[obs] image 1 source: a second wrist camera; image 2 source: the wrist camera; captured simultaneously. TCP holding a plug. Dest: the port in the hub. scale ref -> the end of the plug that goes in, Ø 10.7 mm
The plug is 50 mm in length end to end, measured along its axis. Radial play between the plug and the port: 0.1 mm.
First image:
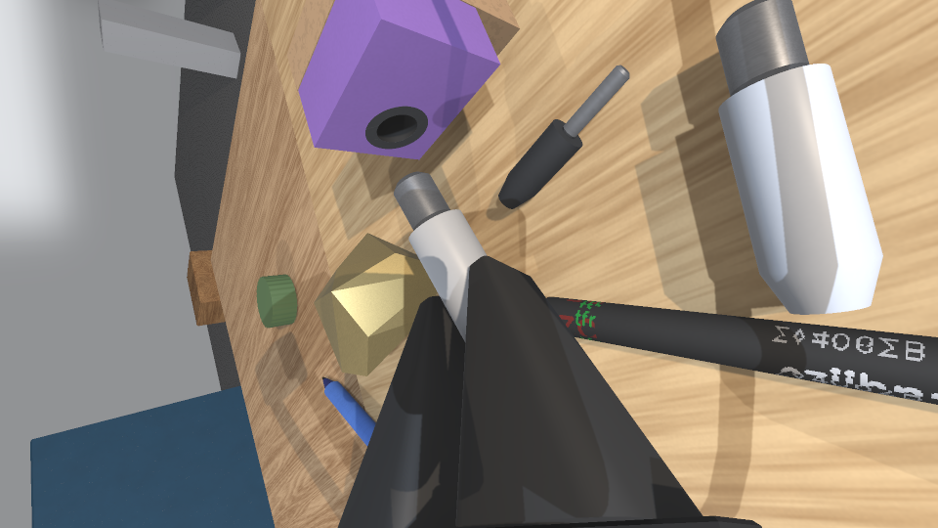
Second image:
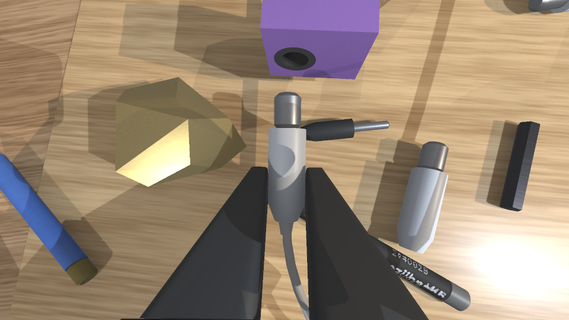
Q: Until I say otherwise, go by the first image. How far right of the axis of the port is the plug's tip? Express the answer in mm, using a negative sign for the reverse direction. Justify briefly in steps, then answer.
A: Tip at (409,180), port at (397,129)
Gap along the axis ≈ 14.8 mm
Pushed straight in, it lands at (393,133)
Its miss has a component of 5.2 px left
Scale that way ≈ 3.77 px/mm
Offset = 5.2 / 3.77 = 1.4 mm
Final answer: -1.4
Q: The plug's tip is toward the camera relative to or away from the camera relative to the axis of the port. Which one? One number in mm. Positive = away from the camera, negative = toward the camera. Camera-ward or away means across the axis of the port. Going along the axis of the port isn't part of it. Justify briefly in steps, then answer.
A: The first image: tip at (409,180), port at (397,129)
The second image: tip at (287,94), port at (294,59)
Let g be the gap along the axis, d the offset away from the first image's camera, and s the offset to the right in the first image
s ≈ -1.4 mm
In the first image it looks 12.7 mm out along the axis: 0.82 g + 0.58 d = 12.7
In the second image it looks -1.8 mm across the axis (right is positive): -0.73 d + 0.68 s = -1.8
Solving: g = 14.7 mm, d = 1.2 mm
Final answer: 1.2
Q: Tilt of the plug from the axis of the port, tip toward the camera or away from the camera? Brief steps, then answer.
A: If it were straight, the plug would be seen about 62° from end-on
It's seen about 66° from end-on
Its tail end leans 66 - 62 = 4° away from the camera, so its tip points toward the camera
Final answer: toward
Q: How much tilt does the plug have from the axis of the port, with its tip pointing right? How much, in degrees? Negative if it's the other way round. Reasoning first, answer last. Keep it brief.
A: Tip at (409,180)
20 mm back along its center line: (446,246)
If it were straight, that would be at (433,250)
The difference has a component of 14.0 px right
At about 4.04 px/mm, that's 14.0 / 4.04 = 3.5 mm
Its tail end leans asin(3.5 / 20) = 10° that way, so its tip points left
Final answer: -10
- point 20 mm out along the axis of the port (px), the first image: (420,194)
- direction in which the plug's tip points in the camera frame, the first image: [-0.49, -0.86, 0.15]
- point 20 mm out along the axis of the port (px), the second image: (291,107)
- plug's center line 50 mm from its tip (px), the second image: (286,218)
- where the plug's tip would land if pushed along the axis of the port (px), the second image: (290,59)
